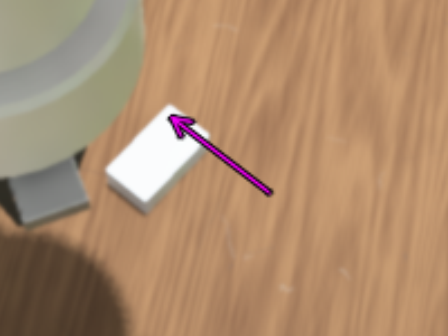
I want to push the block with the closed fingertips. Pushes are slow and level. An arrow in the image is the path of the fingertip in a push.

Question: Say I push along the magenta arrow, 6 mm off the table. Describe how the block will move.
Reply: It slides, and turns counterclockwise by about 55° (seen from above).
